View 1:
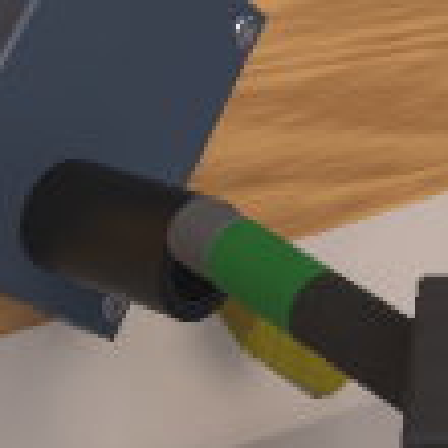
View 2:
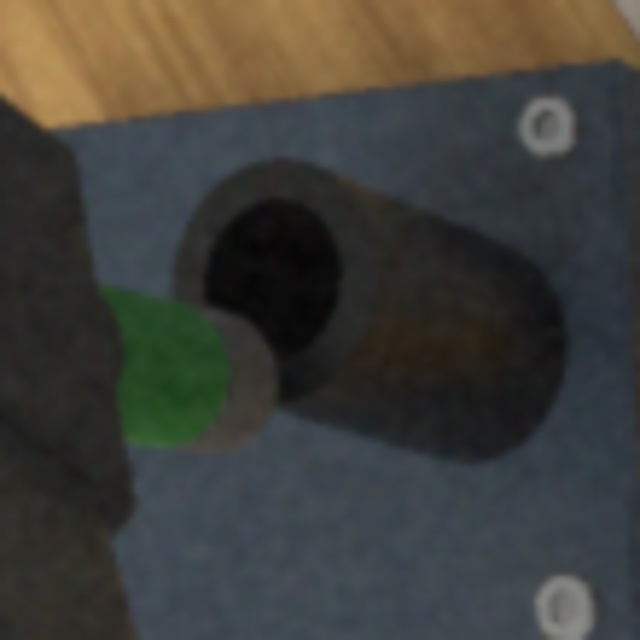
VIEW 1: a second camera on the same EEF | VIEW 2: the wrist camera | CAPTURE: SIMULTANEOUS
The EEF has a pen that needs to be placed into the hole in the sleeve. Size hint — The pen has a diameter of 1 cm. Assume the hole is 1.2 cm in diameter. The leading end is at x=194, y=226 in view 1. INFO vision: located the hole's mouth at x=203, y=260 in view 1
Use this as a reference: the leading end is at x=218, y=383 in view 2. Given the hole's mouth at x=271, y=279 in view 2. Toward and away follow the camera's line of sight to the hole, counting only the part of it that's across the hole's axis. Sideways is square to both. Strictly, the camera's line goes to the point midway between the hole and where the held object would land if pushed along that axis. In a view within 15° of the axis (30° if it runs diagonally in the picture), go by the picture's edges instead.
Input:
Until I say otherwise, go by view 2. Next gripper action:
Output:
Swing the pen's rear end 12 degrees to the far side, pivoting on its leading end. Shift the pen 8.3 mm toward the top of the picture. Then guide it straight in.
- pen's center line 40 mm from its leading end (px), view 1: x=380, y=347
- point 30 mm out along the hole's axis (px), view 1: x=367, y=315
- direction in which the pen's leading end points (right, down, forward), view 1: [-0.70, -0.27, 0.66]
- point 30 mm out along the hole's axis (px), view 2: x=31, y=194
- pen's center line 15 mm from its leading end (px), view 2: x=135, y=367
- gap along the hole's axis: 2.4 mm
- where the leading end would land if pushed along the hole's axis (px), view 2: x=236, y=388
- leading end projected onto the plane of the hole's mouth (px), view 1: x=181, y=222

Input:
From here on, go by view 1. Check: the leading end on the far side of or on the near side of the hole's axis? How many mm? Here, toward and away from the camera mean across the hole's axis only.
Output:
near side, 7.2 mm

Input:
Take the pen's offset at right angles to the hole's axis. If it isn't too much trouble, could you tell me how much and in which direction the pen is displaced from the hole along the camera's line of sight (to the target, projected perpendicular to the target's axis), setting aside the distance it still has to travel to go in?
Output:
7.2 mm toward the camera

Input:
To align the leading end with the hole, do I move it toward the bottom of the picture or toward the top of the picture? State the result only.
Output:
down
